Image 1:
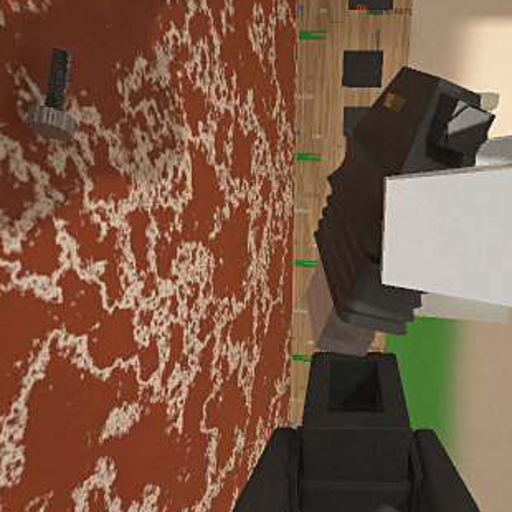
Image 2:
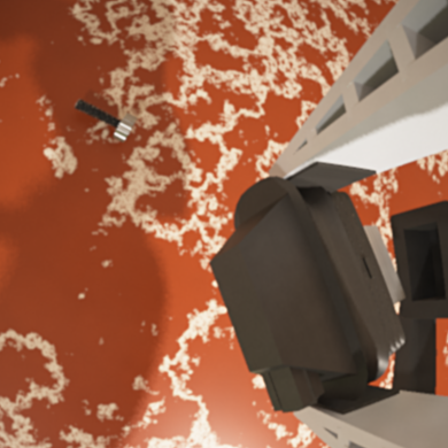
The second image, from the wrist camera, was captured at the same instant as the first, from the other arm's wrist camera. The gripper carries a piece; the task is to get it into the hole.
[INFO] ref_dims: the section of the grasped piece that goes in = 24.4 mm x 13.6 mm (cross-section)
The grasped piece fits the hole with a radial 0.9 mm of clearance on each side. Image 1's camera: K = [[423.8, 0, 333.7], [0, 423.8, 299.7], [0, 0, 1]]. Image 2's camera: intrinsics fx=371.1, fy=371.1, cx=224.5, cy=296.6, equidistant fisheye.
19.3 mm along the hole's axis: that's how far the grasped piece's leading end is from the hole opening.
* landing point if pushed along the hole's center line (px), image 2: [410, 265]
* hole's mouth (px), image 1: [354, 384]
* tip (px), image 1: [332, 325]
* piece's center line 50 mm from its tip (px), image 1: [408, 148]
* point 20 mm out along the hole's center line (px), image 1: [355, 323]
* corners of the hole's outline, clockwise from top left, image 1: [330, 361], [377, 361], [384, 412], [326, 411]
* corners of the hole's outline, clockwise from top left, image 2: [403, 229], [436, 221], [446, 299], [411, 301]
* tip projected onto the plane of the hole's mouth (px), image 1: [332, 384]

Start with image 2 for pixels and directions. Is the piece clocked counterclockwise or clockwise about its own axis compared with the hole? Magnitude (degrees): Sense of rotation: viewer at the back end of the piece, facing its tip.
counterclockwise, 13°

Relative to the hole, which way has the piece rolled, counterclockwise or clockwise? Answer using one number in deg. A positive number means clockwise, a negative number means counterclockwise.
-13

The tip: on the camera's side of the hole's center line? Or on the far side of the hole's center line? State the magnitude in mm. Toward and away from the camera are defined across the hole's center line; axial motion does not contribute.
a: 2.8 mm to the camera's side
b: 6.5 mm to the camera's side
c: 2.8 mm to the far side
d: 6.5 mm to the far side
d

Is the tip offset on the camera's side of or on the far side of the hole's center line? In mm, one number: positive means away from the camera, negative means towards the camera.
6.5

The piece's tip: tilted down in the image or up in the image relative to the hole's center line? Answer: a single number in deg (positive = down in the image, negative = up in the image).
-5

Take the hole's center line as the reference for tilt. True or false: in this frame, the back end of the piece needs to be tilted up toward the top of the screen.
True
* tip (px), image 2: [375, 268]
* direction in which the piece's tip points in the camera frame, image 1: [-0.34, 0.81, 0.47]

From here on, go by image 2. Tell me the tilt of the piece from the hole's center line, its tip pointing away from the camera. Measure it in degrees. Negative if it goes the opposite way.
21

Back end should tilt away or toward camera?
away
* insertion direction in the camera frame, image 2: [0.91, -0.09, 0.40]
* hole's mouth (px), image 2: [424, 262]

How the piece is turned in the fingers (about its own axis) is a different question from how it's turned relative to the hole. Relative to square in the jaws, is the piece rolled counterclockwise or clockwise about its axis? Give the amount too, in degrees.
counterclockwise, 14°
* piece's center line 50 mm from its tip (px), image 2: [288, 296]

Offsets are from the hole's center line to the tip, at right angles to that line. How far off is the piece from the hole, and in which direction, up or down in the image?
0.7 mm down

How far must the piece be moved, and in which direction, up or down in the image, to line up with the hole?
0.7 mm up

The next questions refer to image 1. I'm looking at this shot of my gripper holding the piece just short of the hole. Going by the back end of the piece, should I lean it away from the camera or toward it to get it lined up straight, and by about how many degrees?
Away from the camera, 7°

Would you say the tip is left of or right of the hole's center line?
left

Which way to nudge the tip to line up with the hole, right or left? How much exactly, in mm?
right, 6.5 mm
